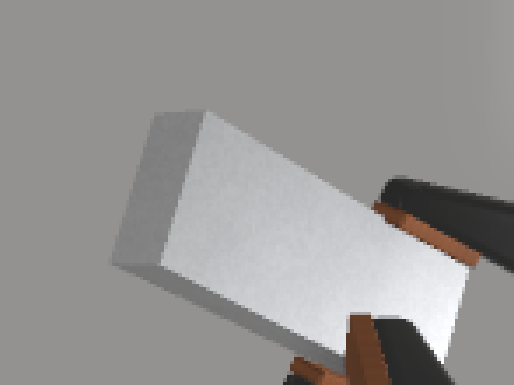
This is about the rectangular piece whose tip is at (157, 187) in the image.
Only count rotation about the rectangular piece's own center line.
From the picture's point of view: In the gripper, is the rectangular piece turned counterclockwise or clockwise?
counterclockwise
